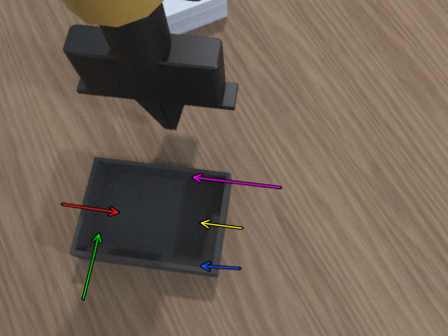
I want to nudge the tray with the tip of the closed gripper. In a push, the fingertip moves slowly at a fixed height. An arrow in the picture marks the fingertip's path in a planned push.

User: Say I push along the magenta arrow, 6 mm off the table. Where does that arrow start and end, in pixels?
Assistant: From (280, 187) to (193, 177)

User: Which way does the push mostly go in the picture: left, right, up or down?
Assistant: left

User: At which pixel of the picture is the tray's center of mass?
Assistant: (156, 217)

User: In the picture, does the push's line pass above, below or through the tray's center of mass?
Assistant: Above it

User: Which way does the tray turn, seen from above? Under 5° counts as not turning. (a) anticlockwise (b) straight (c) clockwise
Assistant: a
